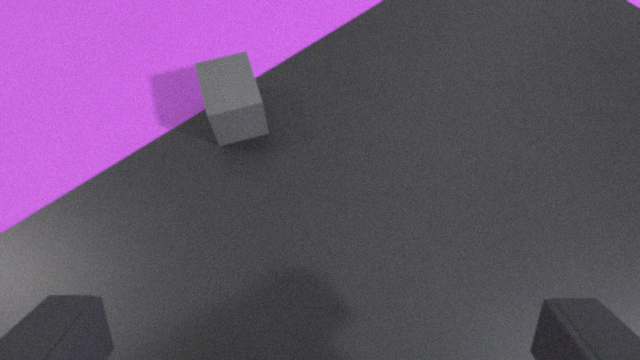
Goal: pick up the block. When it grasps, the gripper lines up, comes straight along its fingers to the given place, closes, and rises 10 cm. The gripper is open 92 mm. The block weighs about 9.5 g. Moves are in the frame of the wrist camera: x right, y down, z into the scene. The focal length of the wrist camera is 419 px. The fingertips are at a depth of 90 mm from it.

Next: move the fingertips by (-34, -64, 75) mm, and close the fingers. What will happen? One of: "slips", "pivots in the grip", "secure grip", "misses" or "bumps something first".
secure grip

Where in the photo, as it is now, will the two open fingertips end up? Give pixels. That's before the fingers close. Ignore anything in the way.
(118, 95) and (351, 96)

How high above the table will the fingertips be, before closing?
10 mm

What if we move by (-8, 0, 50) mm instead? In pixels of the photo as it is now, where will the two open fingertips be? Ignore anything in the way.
(159, 271) and (433, 273)

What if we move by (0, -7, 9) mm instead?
(127, 279) and (516, 281)

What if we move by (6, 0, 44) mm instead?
(198, 275) and (485, 277)

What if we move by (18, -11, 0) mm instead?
(191, 273) and (618, 275)
